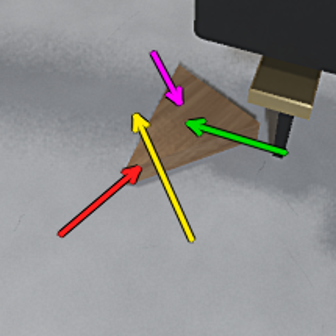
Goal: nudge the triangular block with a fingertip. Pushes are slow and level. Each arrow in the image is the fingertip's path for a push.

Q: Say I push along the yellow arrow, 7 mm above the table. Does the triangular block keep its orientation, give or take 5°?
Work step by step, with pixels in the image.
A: The push goes from (191, 239) to (136, 116).
In the image, it goes mostly up.
The center of mass is at (188, 124).
The push's line passes left of the center of mass.
Pushing up, left of the center of mass, turns it clockwise.
Answer: No
